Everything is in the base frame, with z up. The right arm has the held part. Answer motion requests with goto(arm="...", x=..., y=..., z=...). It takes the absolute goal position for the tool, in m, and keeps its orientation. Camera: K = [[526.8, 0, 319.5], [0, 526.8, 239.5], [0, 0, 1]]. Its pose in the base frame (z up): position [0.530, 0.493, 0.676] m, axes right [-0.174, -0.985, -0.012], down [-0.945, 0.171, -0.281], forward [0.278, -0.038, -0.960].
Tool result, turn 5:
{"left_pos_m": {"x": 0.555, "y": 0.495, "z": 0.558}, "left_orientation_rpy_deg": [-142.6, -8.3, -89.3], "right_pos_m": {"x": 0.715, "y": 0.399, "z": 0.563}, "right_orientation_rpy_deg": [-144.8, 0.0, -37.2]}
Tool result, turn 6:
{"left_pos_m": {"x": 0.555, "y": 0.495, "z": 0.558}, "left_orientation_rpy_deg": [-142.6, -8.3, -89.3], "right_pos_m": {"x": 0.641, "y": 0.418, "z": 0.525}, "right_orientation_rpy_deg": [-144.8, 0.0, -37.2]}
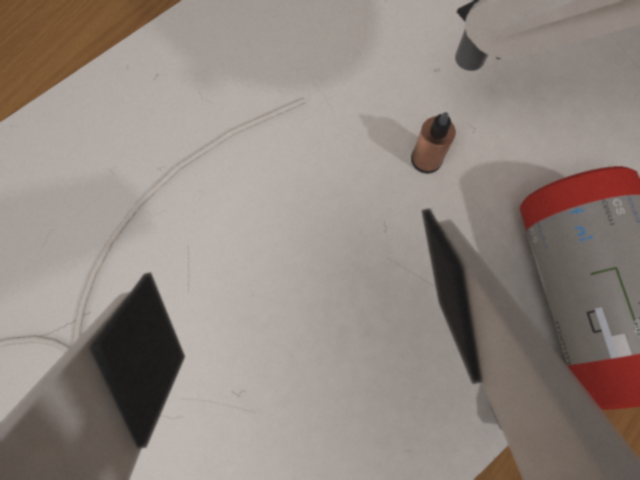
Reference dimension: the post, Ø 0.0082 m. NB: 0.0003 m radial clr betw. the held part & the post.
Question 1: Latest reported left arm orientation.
[-142.6, -8.3, -89.3]
